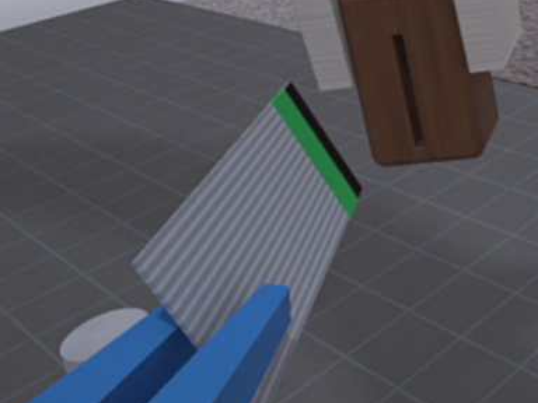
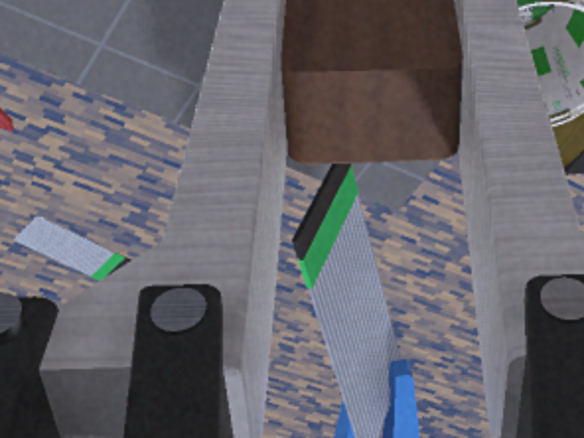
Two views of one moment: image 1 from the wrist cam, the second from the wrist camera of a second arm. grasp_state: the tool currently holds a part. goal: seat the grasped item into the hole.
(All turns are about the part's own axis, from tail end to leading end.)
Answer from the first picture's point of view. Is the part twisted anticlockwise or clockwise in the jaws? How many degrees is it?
anticlockwise, 32 degrees
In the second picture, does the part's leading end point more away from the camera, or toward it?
toward
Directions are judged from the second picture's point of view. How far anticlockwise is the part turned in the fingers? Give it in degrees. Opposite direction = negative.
-32
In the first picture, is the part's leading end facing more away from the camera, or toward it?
away
